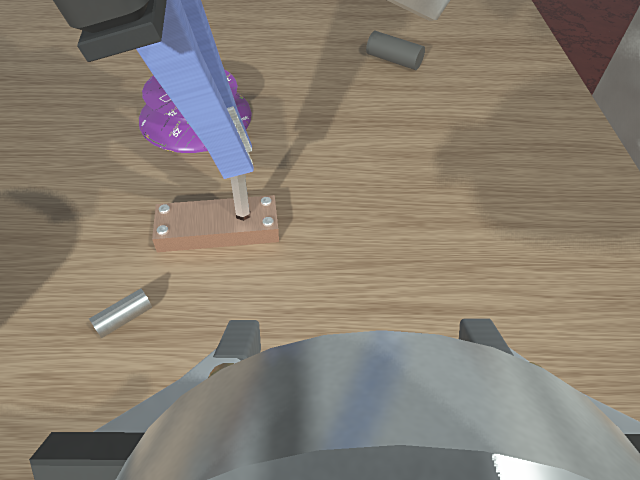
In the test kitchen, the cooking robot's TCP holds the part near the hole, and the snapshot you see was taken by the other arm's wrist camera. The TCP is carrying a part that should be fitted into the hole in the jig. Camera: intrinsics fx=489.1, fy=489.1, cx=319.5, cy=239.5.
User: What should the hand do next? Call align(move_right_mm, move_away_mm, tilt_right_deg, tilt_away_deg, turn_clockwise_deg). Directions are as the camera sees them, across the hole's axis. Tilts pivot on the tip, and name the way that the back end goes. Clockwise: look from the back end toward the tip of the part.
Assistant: align(0.1, 0.3, 0, 0, 0)
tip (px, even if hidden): (242, 212)
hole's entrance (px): (243, 214)
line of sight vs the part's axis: 43.2°
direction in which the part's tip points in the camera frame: [-0.03, 0.64, 0.77]
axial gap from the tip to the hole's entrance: 2.4 mm
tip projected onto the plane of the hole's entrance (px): (243, 215)
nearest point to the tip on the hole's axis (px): (242, 211)
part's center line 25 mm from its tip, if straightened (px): (238, 181)
